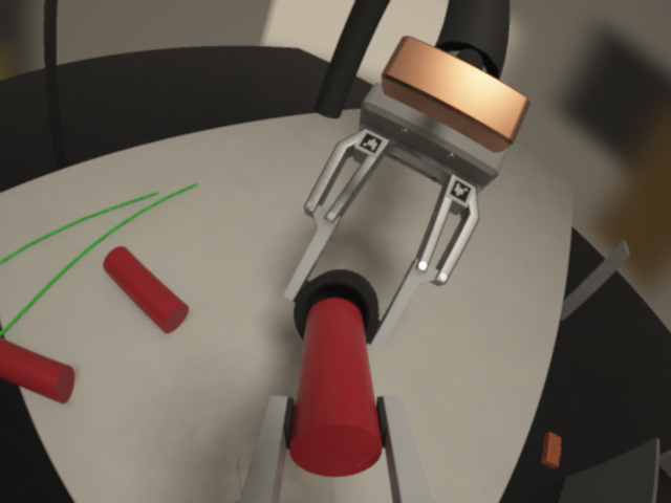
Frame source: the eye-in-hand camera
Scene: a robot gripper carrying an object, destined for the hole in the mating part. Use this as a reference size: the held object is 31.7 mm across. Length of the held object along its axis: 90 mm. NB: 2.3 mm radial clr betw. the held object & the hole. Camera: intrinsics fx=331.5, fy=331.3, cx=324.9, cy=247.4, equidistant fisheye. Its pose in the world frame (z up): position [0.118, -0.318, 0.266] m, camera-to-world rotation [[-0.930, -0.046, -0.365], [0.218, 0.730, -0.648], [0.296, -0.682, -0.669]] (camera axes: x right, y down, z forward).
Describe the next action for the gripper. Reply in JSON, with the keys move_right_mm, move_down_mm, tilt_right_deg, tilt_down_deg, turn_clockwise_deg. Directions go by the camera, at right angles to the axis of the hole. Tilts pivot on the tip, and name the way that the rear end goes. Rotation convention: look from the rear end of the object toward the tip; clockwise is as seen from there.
{"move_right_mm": 0.1, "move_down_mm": -3.0, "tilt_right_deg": -7, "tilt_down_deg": -16, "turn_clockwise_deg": 0}
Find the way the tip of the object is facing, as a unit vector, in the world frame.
[-0.35, -0.83, -0.43]
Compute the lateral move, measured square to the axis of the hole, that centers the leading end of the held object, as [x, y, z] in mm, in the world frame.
[0.1, -2.2, 2.1]
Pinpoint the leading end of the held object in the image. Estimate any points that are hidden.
(334, 323)
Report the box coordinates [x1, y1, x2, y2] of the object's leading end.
[306, 298, 362, 345]
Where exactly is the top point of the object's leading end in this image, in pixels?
(334, 298)
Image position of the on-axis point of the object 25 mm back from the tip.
(334, 348)
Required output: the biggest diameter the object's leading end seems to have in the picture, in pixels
56 px
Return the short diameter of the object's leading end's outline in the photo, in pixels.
48 px
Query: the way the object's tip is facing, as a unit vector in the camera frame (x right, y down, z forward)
[0.02, -0.30, 0.95]
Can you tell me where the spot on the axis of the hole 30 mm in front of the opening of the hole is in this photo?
(328, 329)
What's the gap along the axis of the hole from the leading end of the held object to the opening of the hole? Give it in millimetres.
Can't tell exactly from nearly end-on: roughly 0 to 19 mm. A side view would settle it.
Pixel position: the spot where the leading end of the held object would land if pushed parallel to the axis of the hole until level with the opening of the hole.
(335, 320)
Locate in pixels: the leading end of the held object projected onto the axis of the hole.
(334, 317)
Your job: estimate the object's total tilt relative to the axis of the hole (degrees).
17.9°
